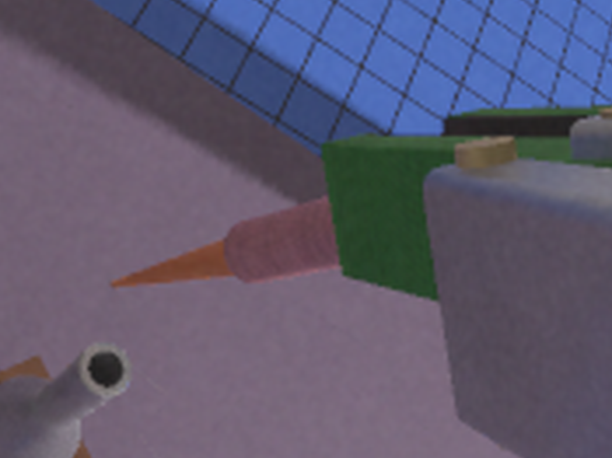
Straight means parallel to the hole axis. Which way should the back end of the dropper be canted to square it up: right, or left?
It should be canted left.

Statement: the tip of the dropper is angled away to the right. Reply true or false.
false

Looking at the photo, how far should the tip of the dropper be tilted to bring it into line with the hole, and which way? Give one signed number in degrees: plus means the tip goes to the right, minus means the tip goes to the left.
11°

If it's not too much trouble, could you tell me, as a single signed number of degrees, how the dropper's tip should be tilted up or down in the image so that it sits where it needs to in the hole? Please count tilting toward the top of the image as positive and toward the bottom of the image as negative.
-8°

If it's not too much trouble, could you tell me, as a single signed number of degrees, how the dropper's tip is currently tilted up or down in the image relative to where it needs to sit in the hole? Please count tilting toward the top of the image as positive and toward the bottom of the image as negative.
+8°

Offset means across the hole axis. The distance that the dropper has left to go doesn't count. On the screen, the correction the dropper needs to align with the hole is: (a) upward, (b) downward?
(b) downward

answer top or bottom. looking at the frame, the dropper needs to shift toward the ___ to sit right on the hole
bottom

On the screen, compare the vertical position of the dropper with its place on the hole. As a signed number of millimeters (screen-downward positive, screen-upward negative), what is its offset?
-12 mm

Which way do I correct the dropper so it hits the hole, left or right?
right

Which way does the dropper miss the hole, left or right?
left
